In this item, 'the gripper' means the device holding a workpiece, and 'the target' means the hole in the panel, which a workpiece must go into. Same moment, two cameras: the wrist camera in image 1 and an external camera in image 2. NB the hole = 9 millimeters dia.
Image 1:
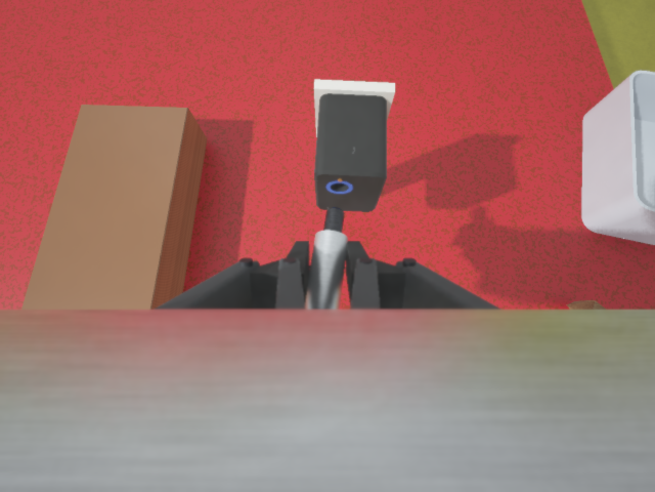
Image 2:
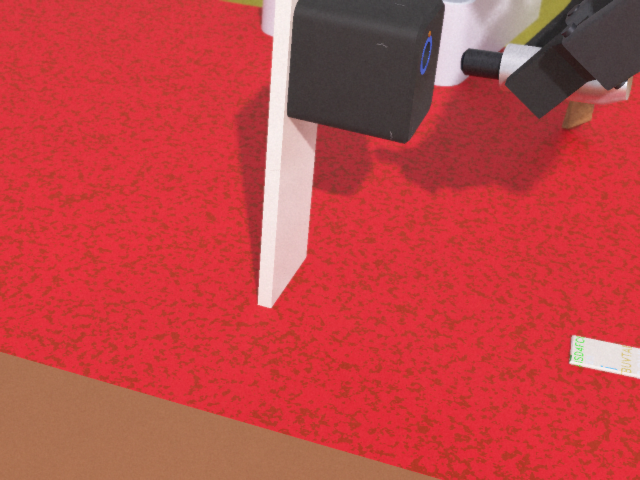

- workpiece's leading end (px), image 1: [335, 210]
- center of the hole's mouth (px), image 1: [339, 187]
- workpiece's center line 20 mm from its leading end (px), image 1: [329, 250]
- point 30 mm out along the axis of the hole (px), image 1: [336, 247]
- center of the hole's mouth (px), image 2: [426, 55]
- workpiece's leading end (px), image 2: [463, 61]
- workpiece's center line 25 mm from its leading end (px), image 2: [540, 71]
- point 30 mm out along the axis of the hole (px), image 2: [517, 74]
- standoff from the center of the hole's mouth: 12.4 mm
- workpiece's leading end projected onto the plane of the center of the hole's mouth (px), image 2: [425, 53]
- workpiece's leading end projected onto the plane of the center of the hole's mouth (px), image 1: [336, 186]

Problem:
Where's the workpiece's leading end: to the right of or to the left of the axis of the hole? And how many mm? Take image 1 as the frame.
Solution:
1.2 mm left

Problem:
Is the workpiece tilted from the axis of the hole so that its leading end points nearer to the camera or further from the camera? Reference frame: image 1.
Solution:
further

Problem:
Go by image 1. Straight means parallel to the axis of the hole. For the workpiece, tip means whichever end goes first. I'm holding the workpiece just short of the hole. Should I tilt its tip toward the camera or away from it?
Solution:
Toward the camera.

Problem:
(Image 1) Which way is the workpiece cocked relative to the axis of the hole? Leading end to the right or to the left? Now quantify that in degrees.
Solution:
5° right

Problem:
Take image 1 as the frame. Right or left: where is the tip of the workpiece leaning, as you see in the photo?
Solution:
right

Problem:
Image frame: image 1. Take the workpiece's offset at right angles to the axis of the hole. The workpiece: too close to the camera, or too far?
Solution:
Too close

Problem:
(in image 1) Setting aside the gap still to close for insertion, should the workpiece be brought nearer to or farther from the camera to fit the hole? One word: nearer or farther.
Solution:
farther

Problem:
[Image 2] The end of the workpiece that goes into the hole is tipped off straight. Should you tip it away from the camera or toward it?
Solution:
toward

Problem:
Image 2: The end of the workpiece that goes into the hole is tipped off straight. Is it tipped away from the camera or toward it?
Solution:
away
